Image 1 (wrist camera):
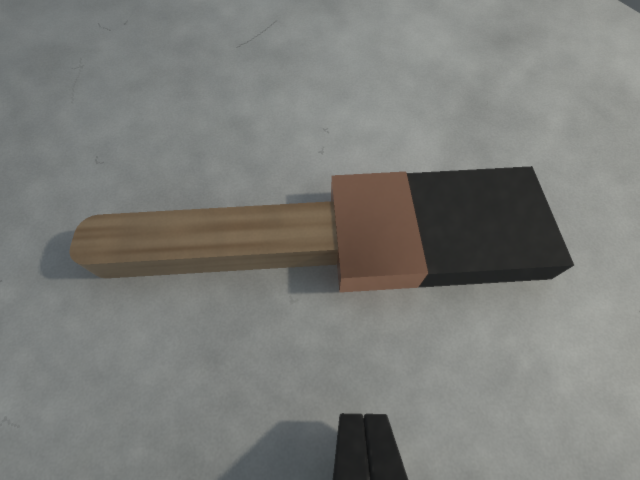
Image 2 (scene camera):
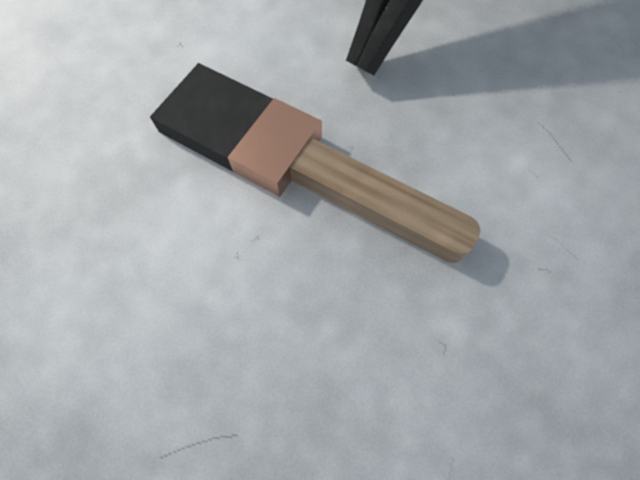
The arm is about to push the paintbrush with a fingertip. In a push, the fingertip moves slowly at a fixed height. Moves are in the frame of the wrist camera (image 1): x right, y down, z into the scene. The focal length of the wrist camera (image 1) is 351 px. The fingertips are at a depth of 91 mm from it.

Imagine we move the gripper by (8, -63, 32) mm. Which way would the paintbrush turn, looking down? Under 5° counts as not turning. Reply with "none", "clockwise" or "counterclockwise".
counterclockwise

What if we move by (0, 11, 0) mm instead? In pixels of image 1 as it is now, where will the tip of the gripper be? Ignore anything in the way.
(361, 477)
